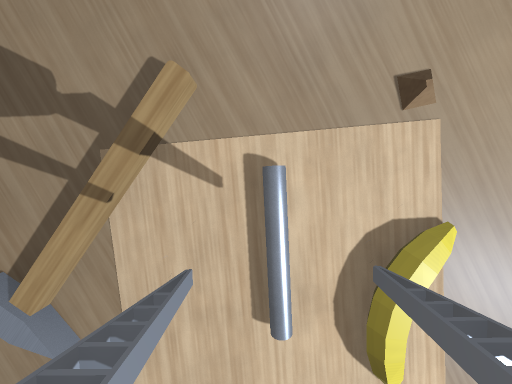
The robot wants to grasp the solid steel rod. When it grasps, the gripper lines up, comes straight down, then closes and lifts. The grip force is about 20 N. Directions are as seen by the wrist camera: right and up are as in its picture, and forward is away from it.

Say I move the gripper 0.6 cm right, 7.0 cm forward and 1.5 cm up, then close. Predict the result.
It's held firmly, and lifts cleanly.
